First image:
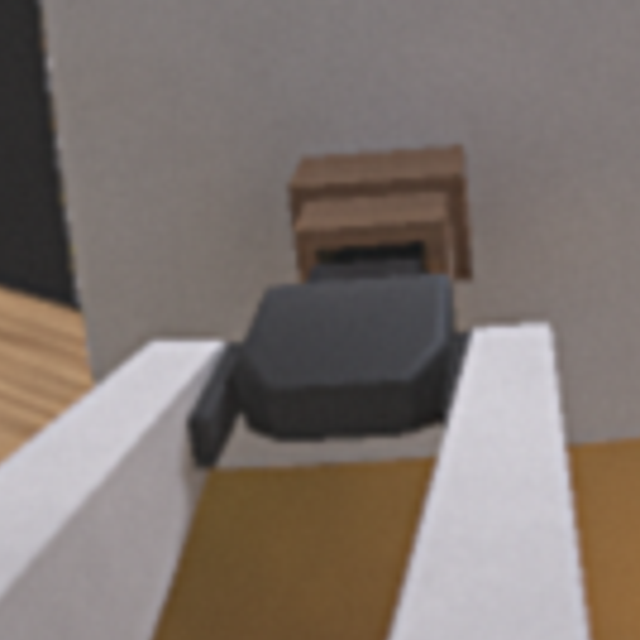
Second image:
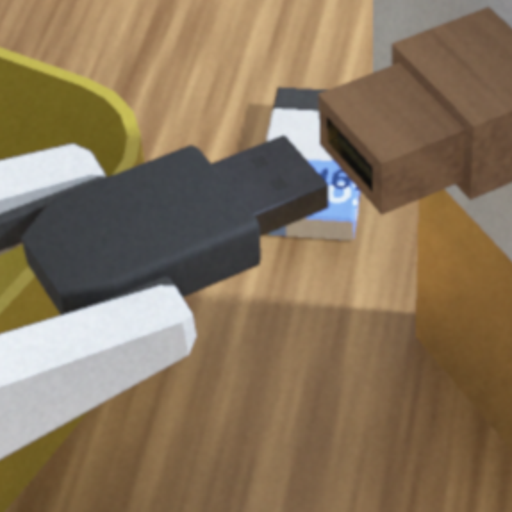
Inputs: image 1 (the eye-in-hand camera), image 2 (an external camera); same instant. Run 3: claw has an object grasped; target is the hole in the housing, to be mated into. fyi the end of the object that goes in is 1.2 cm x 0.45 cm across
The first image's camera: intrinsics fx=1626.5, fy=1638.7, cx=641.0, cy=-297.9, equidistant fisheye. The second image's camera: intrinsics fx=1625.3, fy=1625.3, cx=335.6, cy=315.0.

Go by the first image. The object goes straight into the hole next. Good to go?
Yes. It's lined up and straight, so guide it straight in.
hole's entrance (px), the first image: (372, 265)
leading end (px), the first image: (368, 281)
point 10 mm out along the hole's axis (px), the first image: (366, 291)
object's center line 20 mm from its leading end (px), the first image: (355, 342)
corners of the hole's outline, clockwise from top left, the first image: (315, 248), (425, 240), (430, 281), (320, 289)
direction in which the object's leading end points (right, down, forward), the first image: [-0.10, 0.06, 0.99]
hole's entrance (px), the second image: (349, 154)
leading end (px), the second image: (307, 170)
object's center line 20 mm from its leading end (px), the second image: (174, 224)
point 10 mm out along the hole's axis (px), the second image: (285, 180)
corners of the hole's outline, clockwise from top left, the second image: (326, 115), (372, 166), (373, 193), (327, 142)
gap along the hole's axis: 6.6 mm
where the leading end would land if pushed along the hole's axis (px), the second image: (349, 153)
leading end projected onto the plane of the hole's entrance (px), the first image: (372, 264)
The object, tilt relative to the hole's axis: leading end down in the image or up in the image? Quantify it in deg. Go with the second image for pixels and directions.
0.2° up
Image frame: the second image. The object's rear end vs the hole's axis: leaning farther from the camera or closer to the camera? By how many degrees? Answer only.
0.3° closer
